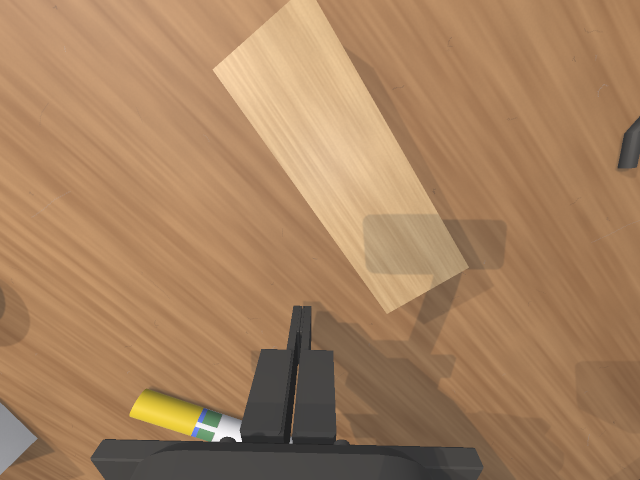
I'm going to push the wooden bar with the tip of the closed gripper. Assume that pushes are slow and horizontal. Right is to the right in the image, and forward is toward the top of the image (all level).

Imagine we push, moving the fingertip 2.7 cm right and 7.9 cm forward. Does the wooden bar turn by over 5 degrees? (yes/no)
yes

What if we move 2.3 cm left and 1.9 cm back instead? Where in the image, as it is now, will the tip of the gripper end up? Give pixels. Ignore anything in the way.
(264, 349)

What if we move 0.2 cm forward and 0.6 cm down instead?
(303, 313)
